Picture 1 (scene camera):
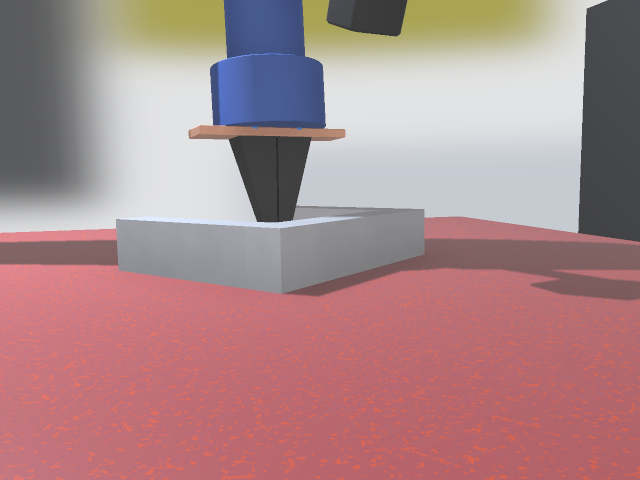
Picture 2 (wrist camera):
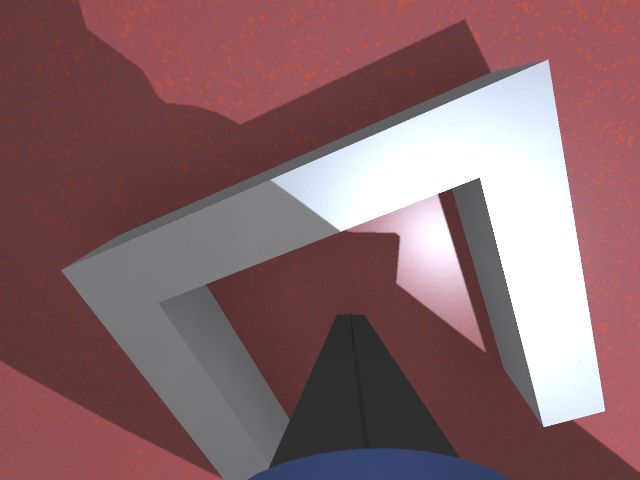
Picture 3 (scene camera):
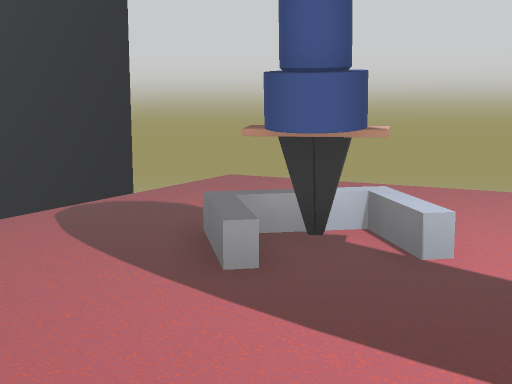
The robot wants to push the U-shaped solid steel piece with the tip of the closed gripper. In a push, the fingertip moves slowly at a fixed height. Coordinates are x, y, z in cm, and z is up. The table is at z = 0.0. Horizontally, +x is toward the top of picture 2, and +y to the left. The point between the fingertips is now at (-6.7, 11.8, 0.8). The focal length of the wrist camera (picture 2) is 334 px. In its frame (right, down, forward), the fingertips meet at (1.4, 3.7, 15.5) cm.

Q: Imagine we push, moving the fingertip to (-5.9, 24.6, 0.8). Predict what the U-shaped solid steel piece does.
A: It slides, and turns clockwise by about 15° (seen from above).

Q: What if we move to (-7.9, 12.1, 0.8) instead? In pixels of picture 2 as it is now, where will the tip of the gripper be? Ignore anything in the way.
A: (342, 339)

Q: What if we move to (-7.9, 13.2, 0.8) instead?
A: (319, 340)
